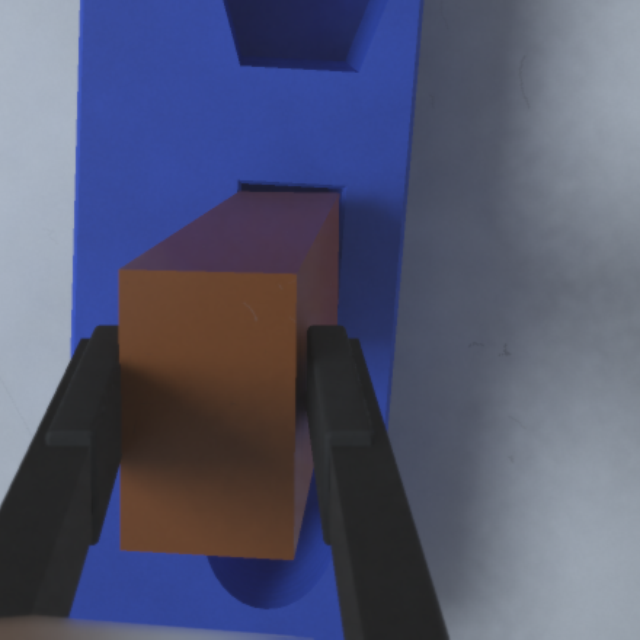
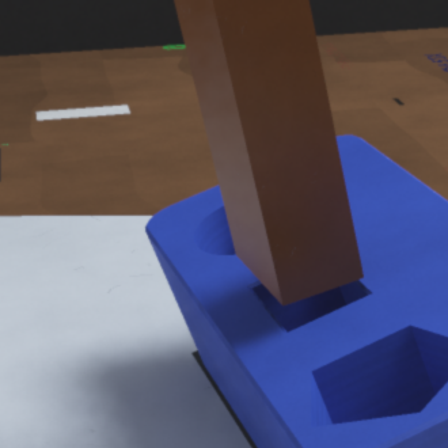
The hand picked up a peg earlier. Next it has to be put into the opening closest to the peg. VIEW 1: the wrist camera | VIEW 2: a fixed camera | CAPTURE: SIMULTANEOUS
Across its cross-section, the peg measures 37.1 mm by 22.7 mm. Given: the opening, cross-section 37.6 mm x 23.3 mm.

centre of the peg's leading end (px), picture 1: [288, 273]
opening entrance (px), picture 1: [287, 266]
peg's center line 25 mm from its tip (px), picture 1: [276, 293]
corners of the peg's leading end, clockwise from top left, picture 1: [238, 191], [339, 193], [337, 355], [238, 352]
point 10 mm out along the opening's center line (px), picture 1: [288, 276]
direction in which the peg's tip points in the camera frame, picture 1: [0.12, -0.10, 0.99]
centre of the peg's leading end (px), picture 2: [298, 266]
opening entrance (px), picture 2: [307, 289]
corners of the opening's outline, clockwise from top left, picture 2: [250, 285], [326, 251], [368, 293], [287, 331]
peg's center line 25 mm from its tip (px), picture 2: [279, 181]
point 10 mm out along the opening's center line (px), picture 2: [295, 257]
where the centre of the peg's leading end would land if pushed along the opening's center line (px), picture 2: [307, 289]
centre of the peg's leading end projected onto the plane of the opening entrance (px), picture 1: [287, 266]
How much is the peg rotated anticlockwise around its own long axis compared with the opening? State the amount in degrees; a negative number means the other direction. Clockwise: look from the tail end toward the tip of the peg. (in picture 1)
+3
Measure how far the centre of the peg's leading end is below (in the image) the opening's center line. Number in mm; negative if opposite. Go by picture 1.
0.0
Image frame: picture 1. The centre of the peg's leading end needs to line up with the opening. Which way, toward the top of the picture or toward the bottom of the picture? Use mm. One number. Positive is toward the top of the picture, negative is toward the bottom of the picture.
0.0
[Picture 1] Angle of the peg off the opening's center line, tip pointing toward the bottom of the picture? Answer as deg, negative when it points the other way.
+5
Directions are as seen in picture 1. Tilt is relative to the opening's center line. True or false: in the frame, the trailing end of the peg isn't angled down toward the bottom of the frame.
True
